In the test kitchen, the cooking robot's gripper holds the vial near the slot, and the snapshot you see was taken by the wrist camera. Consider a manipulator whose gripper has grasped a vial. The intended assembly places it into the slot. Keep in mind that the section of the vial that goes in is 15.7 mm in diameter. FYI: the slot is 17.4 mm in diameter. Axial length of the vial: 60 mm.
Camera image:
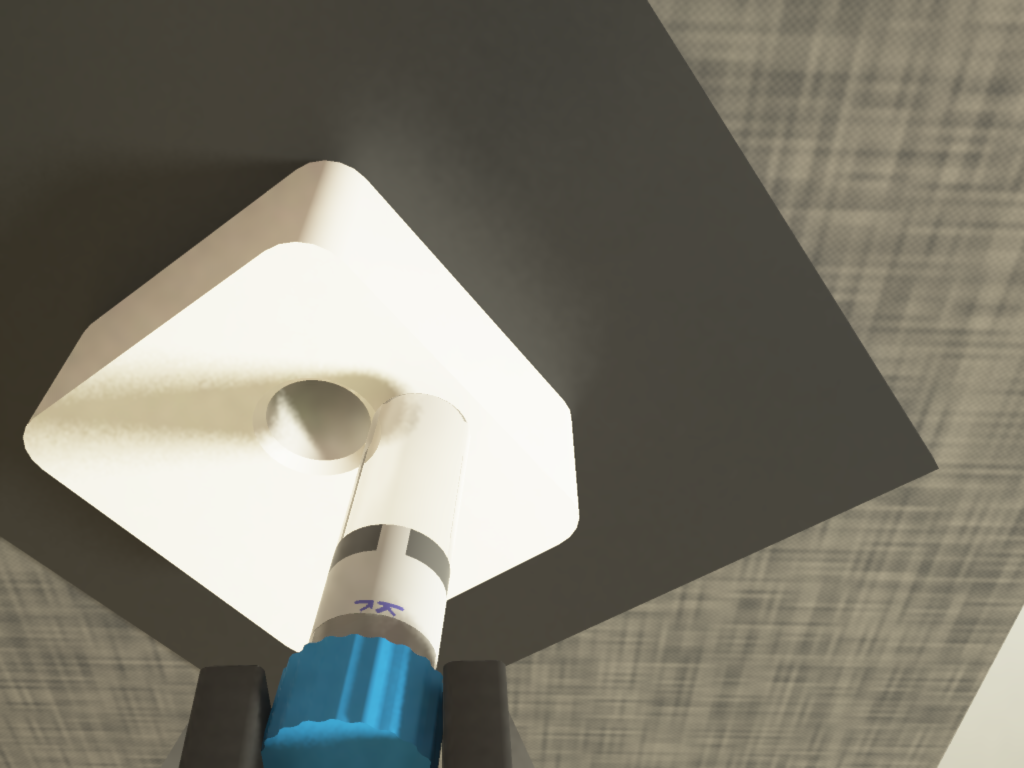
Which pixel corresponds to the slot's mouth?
(317, 428)
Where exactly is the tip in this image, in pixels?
(421, 428)
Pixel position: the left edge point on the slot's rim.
(263, 419)
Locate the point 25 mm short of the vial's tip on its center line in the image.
(397, 542)
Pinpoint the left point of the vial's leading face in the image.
(377, 419)
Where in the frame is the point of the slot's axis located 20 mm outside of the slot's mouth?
(296, 514)
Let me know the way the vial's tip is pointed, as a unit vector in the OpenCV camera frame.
[0.06, -0.59, 0.81]
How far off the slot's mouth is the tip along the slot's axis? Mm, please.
5 mm
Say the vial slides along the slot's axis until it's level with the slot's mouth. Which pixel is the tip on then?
(423, 407)
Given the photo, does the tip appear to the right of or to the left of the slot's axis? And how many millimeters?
16 mm right
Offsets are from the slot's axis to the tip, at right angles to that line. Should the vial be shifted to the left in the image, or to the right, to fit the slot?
It should be shifted to the left.
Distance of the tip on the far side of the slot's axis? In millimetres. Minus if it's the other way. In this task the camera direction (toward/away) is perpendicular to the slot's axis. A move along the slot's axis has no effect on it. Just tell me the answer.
-8
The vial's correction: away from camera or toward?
Away from the camera.
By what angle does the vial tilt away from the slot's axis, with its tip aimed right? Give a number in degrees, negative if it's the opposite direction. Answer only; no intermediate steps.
4
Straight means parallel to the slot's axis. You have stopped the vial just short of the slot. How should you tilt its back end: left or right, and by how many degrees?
Right, 4°
